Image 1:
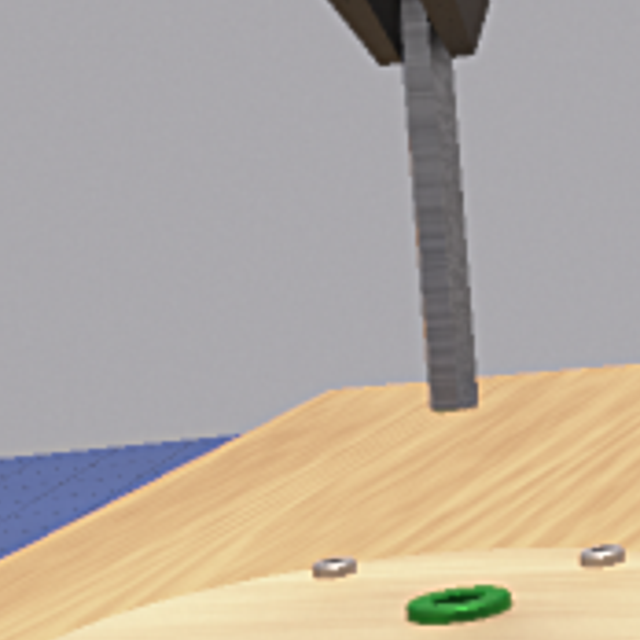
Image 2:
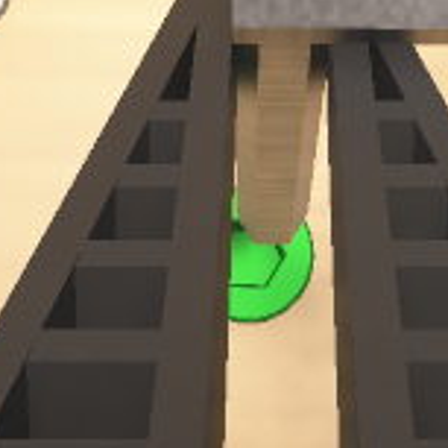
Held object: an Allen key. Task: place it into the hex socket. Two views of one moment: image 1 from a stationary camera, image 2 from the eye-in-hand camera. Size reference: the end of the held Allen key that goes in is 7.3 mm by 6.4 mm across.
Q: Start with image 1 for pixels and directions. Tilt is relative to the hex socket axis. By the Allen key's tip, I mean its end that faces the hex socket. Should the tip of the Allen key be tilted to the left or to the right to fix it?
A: The tip should be tilted to the right.
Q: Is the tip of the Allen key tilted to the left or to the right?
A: The tip is tilted to the left.
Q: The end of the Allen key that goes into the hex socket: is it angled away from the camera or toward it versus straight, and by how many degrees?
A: Toward the camera, 5°
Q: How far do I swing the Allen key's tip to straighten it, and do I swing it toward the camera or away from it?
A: 5°, away from the camera
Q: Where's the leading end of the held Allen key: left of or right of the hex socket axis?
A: right
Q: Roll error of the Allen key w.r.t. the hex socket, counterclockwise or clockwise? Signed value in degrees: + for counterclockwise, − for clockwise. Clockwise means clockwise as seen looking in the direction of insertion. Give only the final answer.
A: +2
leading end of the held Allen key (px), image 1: [454, 410]
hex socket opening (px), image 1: [457, 597]
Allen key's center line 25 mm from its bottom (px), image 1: [440, 225]
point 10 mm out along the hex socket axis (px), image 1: [448, 526]
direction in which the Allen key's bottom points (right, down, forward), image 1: [0.08, 0.98, 0.18]
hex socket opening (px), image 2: [248, 252]
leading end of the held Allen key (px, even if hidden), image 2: [271, 213]
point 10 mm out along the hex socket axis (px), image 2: [247, 242]
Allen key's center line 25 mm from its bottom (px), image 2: [275, 150]
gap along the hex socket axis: 25.7 mm
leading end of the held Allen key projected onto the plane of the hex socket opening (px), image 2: [272, 242]
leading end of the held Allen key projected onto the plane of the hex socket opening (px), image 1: [479, 594]
